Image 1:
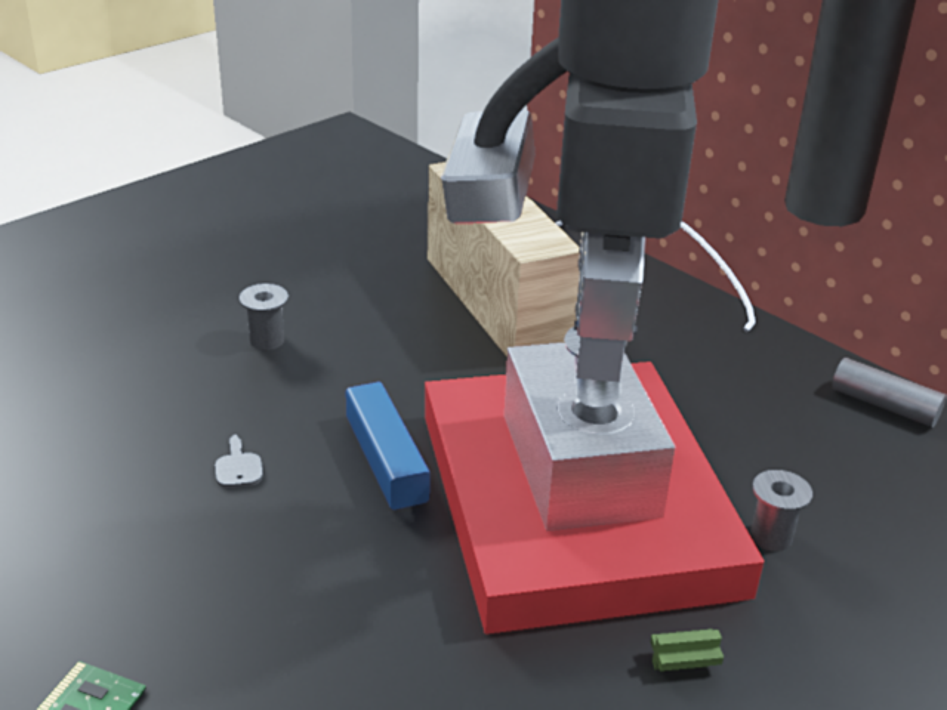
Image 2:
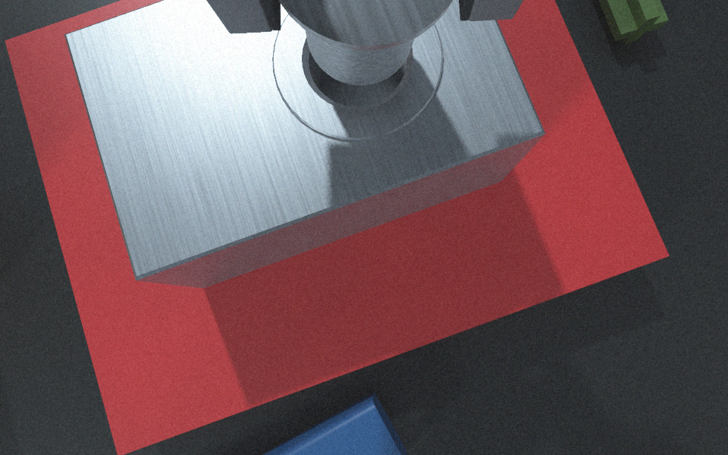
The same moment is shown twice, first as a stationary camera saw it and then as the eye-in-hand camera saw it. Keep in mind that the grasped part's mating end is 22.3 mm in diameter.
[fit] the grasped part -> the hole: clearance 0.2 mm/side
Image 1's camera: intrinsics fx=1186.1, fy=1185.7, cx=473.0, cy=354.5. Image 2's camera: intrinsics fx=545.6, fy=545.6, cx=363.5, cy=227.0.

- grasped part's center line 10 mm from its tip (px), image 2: (361, 12)
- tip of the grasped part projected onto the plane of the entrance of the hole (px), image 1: (596, 410)
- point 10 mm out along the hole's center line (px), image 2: (355, 35)
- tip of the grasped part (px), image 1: (598, 392)
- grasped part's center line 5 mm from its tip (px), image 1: (597, 384)
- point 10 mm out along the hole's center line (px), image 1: (598, 393)
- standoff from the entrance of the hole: 11.3 mm
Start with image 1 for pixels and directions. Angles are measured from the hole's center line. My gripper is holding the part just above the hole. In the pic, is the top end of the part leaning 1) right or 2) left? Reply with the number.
2
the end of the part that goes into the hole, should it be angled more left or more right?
left
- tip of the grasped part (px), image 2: (360, 32)
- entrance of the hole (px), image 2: (357, 56)
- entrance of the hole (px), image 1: (596, 409)
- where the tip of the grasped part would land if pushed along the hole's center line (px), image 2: (362, 56)
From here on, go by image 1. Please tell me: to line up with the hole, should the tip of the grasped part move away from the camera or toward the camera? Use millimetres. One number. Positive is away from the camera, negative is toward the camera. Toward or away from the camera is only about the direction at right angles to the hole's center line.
1.1
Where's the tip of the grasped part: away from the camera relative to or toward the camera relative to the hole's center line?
toward
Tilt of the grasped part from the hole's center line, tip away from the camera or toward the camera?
away
